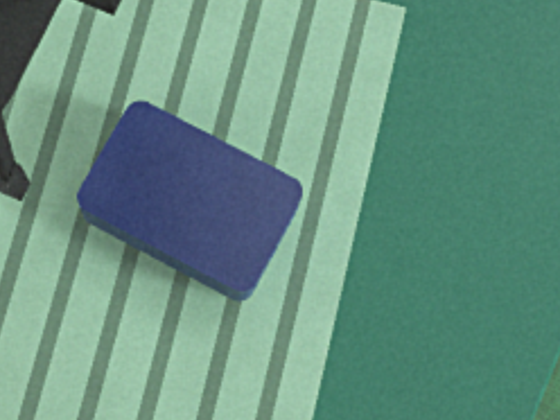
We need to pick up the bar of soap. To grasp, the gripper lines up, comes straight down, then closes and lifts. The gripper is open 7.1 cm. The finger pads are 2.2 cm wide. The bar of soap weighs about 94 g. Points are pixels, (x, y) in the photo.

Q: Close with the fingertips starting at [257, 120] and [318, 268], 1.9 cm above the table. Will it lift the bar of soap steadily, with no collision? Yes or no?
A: No
